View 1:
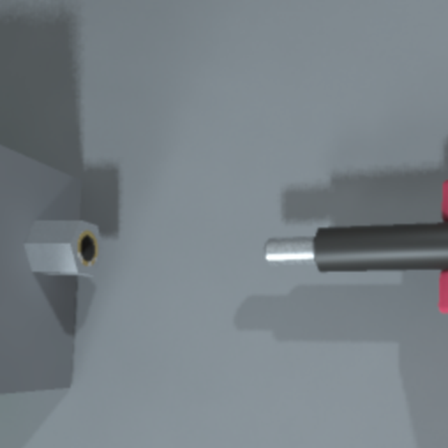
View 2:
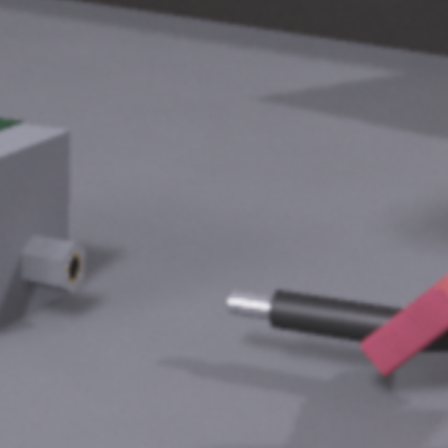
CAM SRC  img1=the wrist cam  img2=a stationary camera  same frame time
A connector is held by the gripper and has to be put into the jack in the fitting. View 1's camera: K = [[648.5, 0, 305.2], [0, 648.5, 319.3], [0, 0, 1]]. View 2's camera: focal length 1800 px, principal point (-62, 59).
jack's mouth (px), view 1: (87, 248)
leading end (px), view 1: (266, 251)
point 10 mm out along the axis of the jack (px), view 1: (130, 248)
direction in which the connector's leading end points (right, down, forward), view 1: [-0.97, 0.00, 0.25]
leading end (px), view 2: (229, 301)
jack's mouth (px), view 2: (73, 267)
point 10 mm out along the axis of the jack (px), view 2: (111, 274)
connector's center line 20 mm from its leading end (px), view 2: (315, 315)
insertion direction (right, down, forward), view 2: [-0.85, -0.10, 0.52]
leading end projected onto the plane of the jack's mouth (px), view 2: (73, 274)
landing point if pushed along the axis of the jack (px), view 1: (91, 250)

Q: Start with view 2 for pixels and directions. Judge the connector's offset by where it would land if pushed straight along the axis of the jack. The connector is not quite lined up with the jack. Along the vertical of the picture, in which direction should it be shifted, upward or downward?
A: Upward

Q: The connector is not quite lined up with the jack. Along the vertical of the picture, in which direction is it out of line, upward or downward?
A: Downward

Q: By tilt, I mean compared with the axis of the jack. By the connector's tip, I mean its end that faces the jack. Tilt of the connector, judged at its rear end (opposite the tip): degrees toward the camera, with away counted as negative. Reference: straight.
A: -1.7°

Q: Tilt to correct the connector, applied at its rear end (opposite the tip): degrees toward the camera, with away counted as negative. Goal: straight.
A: 1.7°

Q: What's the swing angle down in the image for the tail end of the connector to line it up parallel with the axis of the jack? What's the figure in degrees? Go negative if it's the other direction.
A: +1.2

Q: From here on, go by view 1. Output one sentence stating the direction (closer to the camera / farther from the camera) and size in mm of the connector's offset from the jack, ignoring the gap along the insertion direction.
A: The connector is 1 mm farther from the camera.

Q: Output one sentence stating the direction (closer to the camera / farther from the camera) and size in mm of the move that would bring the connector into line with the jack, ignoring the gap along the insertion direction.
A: Move it 1 mm closer to the camera.
